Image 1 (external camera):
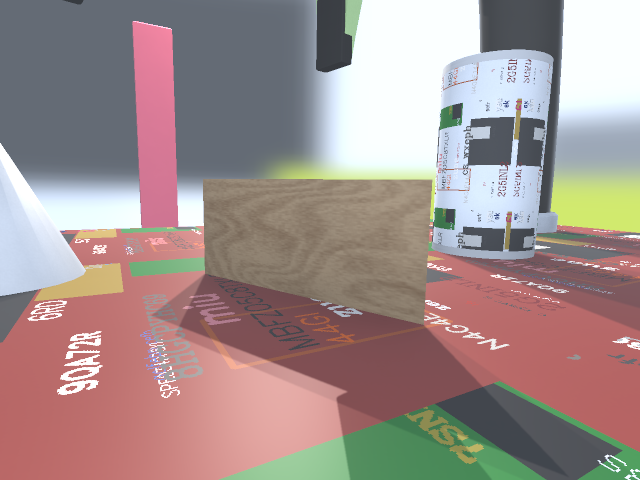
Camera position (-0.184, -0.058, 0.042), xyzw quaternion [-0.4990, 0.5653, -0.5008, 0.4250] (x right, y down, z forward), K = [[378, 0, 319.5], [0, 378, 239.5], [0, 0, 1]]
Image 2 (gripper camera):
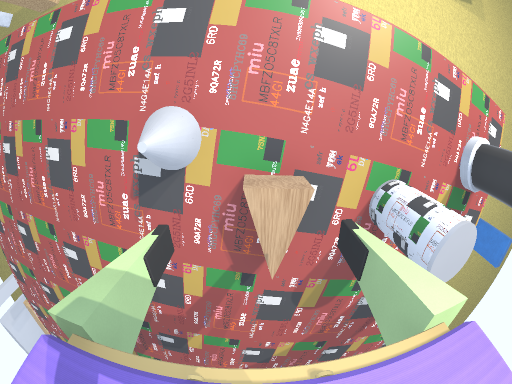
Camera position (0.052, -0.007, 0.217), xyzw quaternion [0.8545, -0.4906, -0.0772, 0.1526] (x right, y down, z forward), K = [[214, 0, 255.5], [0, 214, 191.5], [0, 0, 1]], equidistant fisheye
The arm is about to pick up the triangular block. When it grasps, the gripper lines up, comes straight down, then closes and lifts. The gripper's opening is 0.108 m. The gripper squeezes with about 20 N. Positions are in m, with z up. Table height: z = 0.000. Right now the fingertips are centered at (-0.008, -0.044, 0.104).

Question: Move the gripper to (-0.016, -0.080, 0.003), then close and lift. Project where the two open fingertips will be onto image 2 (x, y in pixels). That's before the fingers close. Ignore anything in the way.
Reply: (229, 209) and (325, 206)

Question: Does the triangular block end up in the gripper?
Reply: Yes
